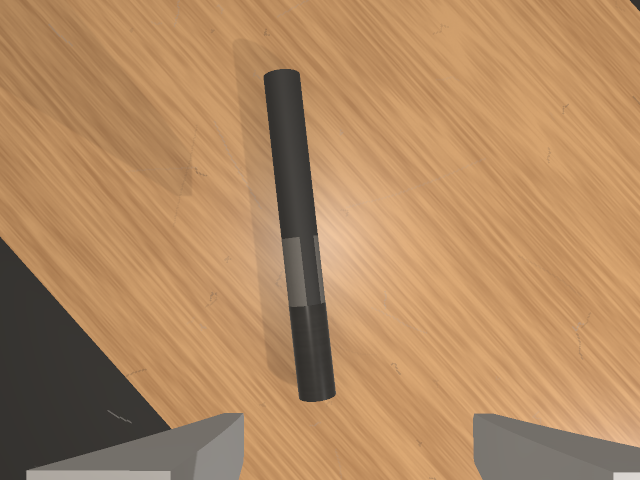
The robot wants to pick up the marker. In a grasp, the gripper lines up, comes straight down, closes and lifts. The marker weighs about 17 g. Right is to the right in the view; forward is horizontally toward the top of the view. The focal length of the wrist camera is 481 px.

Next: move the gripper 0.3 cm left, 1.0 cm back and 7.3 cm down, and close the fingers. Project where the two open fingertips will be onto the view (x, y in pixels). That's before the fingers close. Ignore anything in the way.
(264, 393) and (413, 393)

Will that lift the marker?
Yes.

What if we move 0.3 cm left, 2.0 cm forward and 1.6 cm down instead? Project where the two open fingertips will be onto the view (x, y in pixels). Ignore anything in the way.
(244, 353) and (448, 353)

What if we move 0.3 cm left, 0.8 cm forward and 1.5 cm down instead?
(242, 391) and (448, 391)

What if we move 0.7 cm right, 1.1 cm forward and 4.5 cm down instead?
(281, 361) and (454, 361)

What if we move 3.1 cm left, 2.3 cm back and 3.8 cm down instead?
(174, 457) and (354, 458)

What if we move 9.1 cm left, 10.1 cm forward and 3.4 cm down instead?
(7, 115) and (188, 114)

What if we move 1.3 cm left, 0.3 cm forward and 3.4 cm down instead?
(222, 389) and (406, 389)

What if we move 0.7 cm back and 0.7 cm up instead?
(239, 471) and (481, 472)
